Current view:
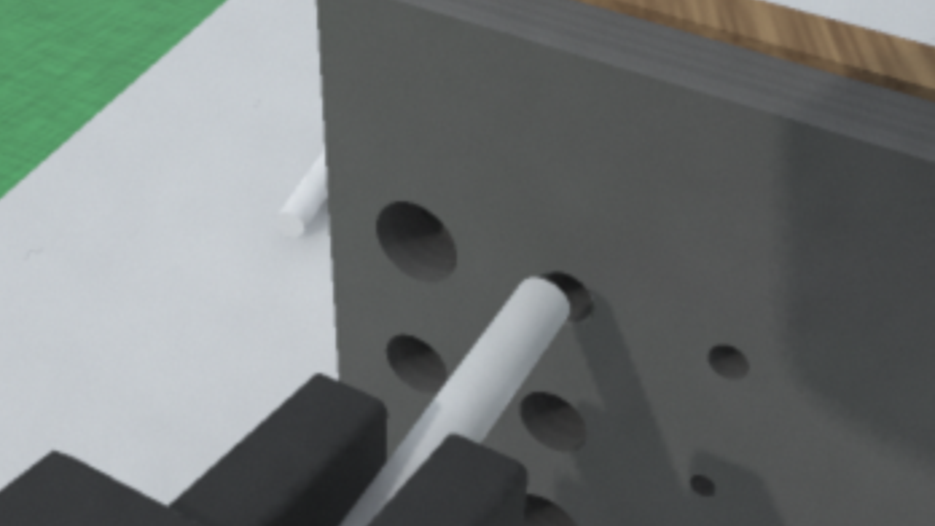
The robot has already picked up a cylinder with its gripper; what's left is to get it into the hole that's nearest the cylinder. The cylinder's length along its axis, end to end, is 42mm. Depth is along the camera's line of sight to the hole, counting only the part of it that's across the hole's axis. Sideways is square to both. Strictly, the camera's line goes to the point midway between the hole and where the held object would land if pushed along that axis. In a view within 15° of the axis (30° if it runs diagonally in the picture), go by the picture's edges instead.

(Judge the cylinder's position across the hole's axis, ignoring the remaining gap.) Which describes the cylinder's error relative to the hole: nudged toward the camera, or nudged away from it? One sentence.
It's nudged toward the camera.
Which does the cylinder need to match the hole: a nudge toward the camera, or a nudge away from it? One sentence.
It needs a nudge away from the camera.
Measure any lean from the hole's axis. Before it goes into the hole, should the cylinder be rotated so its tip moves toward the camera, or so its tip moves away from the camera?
It should be rotated so its tip moves away from the camera.
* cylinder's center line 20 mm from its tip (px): (456, 422)
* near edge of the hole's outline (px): (577, 283)
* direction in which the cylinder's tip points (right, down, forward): [0.47, -0.60, 0.65]
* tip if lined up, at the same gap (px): (538, 330)
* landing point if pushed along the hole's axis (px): (570, 269)
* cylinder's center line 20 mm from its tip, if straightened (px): (454, 407)
